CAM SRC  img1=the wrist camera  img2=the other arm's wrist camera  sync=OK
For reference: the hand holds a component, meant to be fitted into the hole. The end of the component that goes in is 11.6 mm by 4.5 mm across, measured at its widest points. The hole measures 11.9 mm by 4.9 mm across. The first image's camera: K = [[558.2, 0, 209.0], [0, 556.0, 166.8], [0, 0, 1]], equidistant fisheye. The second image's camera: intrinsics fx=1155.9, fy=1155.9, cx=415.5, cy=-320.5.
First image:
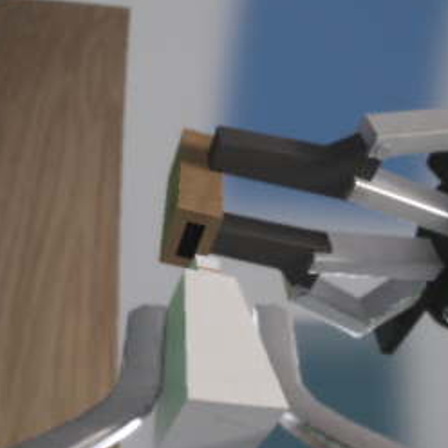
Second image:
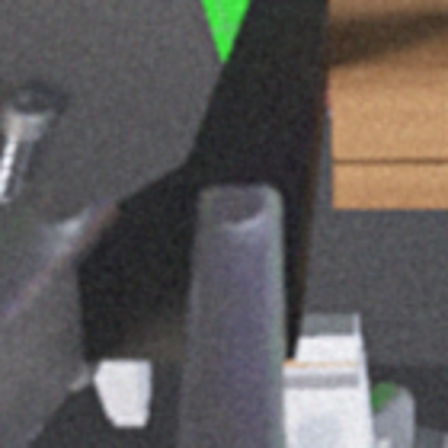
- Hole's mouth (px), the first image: (190, 241)
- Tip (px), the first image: (197, 276)
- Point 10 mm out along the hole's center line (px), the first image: (189, 268)
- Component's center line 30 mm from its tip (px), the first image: (211, 400)
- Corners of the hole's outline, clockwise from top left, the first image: (187, 221), (206, 225), (192, 260), (174, 255)
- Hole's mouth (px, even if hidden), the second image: (409, 175)
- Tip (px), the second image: (315, 326)
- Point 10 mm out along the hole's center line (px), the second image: (409, 237)
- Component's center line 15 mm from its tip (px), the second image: (314, 418)
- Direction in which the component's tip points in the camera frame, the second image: [0.03, -0.98, -0.20]
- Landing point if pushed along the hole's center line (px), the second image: (310, 167)
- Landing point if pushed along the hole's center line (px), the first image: (198, 199)
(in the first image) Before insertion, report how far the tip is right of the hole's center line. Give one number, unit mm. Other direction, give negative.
2
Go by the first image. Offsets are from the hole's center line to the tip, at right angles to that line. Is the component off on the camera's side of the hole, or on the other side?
the camera's side
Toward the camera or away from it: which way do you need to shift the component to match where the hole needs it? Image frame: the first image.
Away
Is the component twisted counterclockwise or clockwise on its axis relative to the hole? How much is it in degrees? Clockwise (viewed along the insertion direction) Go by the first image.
Clockwise, 3 deg
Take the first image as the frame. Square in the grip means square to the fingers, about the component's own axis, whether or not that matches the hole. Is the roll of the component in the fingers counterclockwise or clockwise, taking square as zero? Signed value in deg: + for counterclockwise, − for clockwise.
-20
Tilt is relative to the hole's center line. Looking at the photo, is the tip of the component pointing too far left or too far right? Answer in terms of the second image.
It's pointing too far right.
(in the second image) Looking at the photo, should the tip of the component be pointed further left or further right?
It should be pointed further left.
